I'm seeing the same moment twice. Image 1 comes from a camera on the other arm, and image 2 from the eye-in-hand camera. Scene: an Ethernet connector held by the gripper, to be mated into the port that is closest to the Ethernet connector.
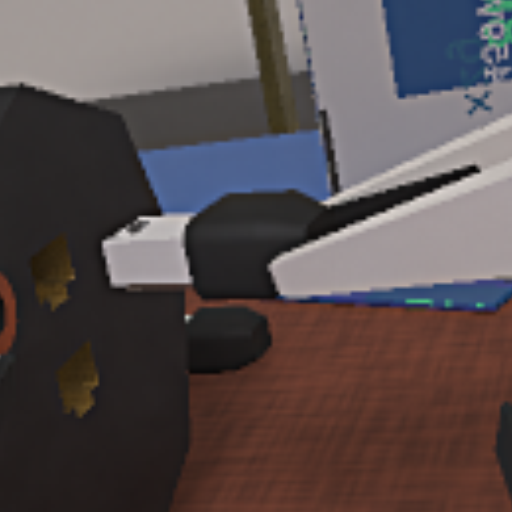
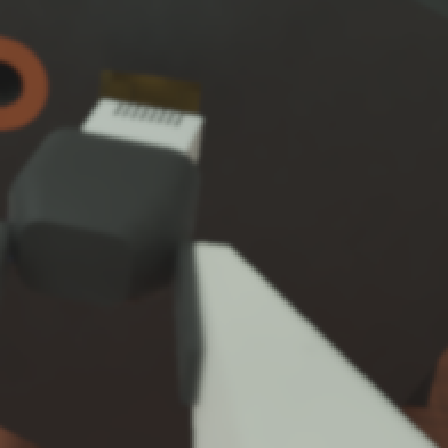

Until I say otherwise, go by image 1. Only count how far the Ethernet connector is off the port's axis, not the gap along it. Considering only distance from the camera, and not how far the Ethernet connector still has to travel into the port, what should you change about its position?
Move it closer to the camera
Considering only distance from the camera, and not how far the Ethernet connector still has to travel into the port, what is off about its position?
It is too far from the camera
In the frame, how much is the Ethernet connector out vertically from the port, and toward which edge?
1.8 mm, toward the top edge
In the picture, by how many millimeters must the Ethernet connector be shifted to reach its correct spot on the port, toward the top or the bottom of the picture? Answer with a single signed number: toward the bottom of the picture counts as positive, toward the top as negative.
+1.8 mm
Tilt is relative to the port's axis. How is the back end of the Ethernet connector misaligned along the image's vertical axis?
Tilted down
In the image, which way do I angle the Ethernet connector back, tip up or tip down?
Tip down
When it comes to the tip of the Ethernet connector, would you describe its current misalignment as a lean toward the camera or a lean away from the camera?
Away
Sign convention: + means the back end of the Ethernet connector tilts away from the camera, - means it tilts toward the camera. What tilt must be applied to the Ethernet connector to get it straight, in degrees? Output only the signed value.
+7
